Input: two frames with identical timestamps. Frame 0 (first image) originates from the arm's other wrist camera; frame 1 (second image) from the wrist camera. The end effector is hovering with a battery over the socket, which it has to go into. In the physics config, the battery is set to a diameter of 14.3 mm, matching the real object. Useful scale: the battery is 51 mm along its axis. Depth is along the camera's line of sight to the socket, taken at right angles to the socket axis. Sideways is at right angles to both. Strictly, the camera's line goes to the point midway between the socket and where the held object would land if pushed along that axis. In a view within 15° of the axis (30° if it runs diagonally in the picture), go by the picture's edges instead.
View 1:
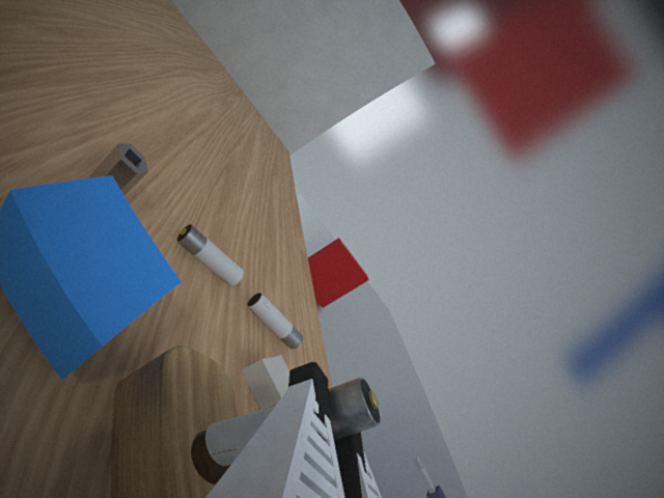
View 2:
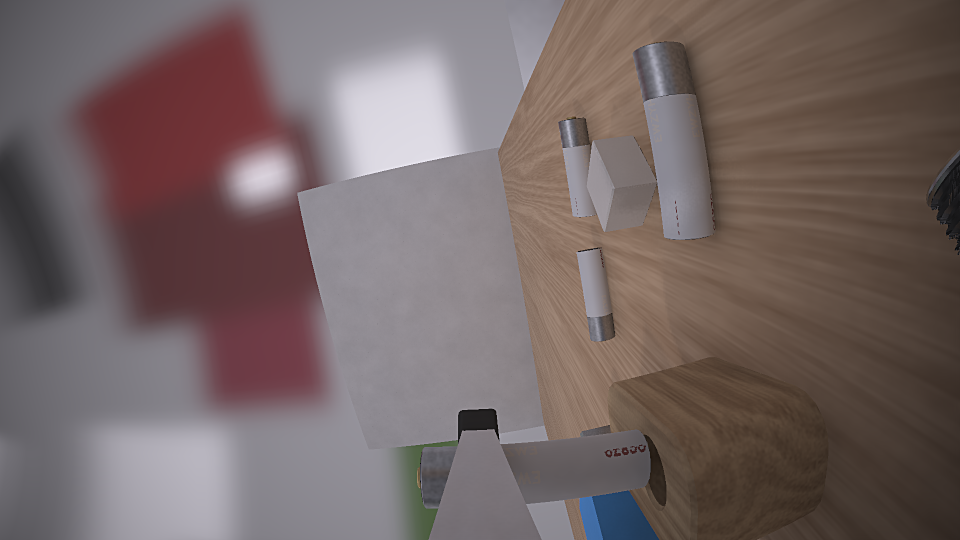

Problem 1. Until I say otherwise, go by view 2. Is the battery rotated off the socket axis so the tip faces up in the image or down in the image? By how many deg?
5° down
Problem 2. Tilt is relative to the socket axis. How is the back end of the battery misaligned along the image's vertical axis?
Tilted up
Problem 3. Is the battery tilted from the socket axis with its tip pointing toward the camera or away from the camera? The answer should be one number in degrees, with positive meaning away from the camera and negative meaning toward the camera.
7
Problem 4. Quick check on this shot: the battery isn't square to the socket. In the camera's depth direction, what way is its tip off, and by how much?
Away from the camera, 7°
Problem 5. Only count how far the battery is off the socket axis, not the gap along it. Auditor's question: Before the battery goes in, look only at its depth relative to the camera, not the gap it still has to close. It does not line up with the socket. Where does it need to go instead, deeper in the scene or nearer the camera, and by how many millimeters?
Nearer the camera, 3 mm
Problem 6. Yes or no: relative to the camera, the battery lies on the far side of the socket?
Yes
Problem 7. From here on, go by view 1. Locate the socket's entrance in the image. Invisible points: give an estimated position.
(214, 458)
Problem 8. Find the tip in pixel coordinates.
(219, 444)
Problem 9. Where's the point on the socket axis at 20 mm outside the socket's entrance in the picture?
(262, 441)
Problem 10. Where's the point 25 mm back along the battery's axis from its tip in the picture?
(288, 427)
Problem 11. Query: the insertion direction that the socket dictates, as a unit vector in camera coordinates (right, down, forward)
[-0.83, 0.53, 0.17]
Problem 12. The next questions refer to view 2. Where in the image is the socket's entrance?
(651, 472)
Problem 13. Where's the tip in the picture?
(640, 458)
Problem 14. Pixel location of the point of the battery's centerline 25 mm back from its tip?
(535, 472)
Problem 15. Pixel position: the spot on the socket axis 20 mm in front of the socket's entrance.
(566, 494)
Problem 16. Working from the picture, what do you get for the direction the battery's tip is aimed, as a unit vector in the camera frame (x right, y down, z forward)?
[1.00, -0.05, 0.02]
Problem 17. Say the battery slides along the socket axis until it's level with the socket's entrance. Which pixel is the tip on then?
(644, 457)
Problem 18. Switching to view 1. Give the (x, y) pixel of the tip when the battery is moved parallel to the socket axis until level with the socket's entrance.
(217, 445)
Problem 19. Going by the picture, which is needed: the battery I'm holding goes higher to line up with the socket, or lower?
lower
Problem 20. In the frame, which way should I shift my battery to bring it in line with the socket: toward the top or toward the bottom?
bottom
